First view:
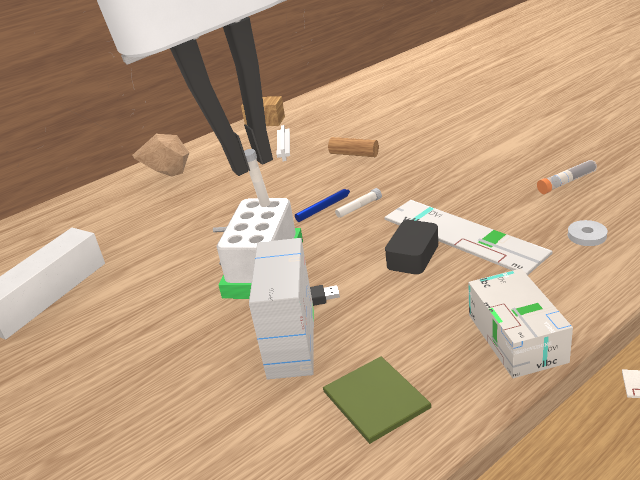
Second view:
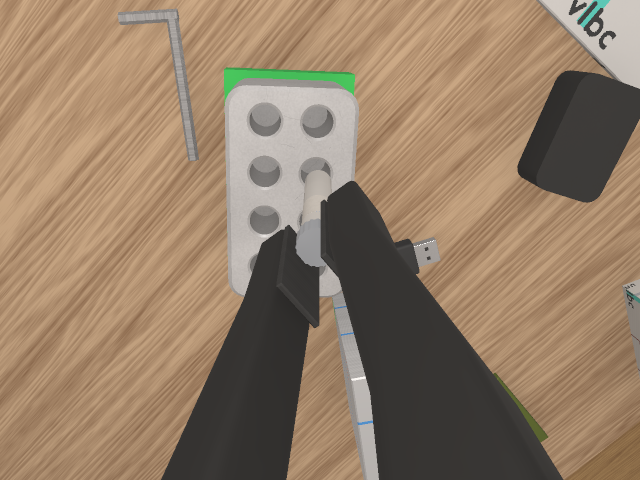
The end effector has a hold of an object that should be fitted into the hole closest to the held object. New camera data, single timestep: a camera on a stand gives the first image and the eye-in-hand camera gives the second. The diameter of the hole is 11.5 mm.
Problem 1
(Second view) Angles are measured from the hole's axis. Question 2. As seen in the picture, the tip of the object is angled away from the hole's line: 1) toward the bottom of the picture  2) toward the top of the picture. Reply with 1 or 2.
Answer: 2

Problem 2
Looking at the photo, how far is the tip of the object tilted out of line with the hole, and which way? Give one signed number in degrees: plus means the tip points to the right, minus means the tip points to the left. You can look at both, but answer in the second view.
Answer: 5°

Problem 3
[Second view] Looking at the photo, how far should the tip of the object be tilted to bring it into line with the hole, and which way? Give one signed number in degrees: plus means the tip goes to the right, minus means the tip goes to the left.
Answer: -5°
